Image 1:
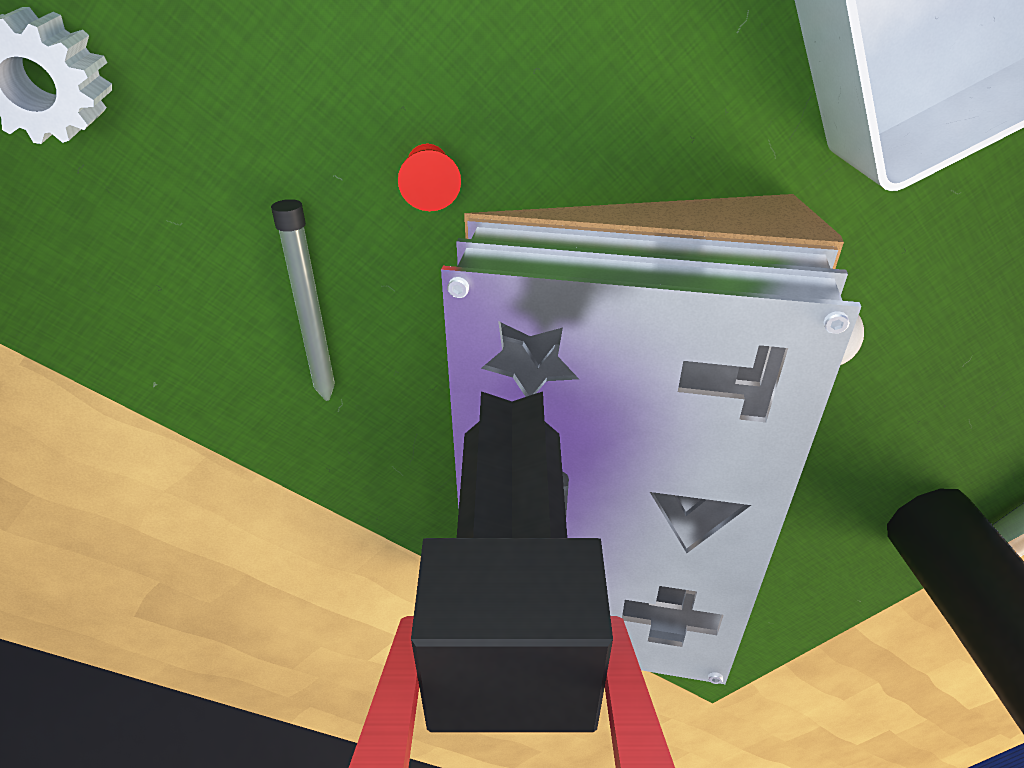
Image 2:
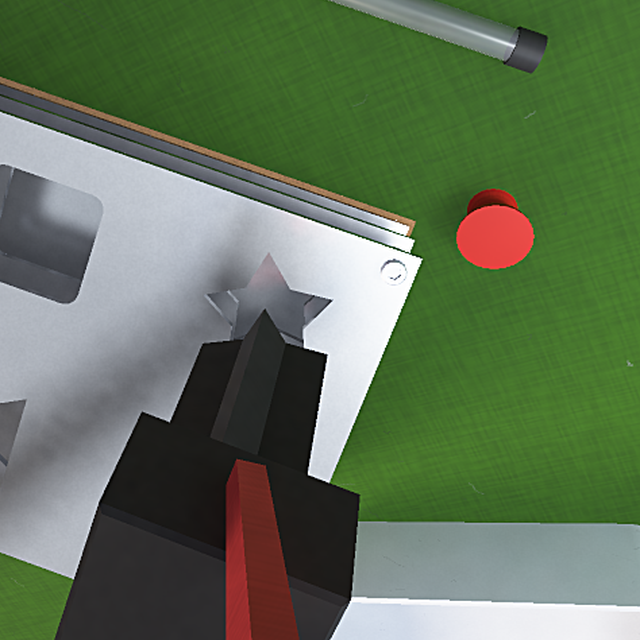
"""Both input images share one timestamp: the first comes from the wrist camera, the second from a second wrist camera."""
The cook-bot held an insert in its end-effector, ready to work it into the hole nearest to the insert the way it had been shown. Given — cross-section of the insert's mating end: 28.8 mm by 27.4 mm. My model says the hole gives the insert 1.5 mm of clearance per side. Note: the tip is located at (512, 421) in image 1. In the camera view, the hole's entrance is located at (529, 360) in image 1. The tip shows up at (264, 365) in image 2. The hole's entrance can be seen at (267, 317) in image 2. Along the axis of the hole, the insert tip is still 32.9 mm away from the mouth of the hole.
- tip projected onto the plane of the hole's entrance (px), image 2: (271, 319)
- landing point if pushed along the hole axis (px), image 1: (529, 357)
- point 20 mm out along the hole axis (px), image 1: (519, 397)
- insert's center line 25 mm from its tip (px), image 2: (247, 426)
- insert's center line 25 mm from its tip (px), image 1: (512, 483)
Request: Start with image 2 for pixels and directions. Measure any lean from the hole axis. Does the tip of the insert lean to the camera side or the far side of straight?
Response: It leans to the camera side, by 10°.
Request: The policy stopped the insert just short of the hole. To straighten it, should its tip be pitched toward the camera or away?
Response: Its tip should be pitched away from the camera.
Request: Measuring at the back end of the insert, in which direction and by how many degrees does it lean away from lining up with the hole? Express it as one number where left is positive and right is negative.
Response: +4°
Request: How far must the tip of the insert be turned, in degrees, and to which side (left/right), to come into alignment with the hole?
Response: 4 degrees, left
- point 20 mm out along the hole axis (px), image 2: (262, 343)
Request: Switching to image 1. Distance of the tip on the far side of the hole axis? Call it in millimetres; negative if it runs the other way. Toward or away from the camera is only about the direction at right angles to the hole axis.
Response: -1
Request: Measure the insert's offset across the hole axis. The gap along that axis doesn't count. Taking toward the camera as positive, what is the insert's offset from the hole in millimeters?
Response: 1 mm
